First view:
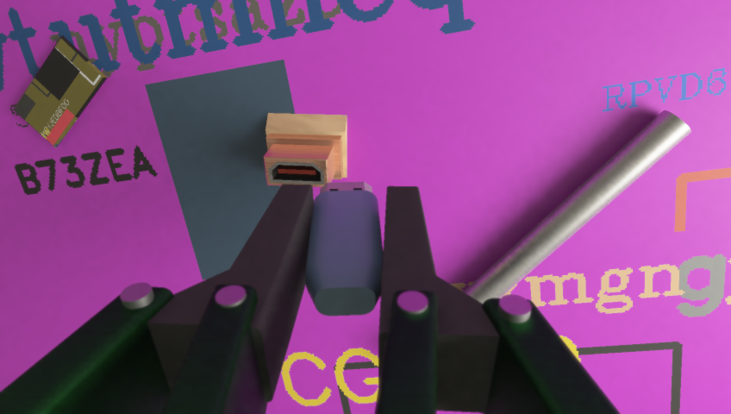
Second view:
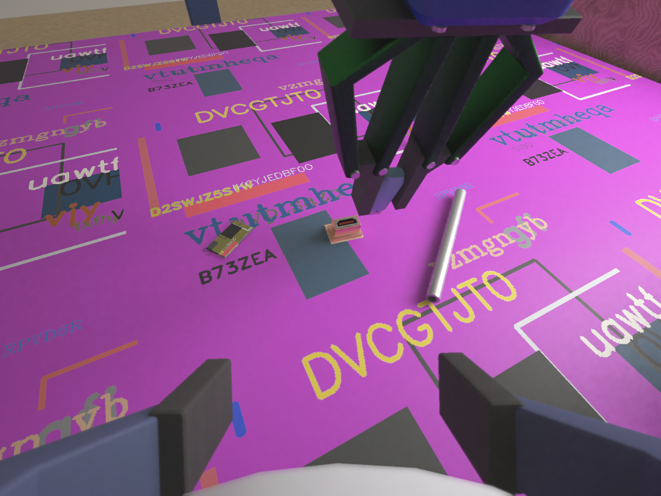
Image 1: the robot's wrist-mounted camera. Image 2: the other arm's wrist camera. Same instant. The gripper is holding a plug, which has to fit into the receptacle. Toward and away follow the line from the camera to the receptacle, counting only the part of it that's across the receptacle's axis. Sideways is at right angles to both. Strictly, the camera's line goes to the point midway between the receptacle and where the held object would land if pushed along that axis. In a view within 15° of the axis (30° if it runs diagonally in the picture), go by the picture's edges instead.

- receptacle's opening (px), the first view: [296, 173]
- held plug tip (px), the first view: [346, 188]
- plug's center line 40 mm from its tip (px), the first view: [345, 292]
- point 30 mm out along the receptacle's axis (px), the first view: [263, 229]
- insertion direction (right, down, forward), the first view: [0.12, -0.50, 0.86]
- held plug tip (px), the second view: [369, 212]
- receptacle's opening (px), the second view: [346, 222]
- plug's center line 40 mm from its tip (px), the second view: [393, 175]
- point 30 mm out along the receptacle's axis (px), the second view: [352, 196]
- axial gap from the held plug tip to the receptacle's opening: 8 mm
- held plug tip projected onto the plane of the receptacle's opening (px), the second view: [367, 218]
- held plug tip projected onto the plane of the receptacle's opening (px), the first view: [350, 176]
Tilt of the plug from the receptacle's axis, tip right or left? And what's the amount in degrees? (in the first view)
left, 9.2°
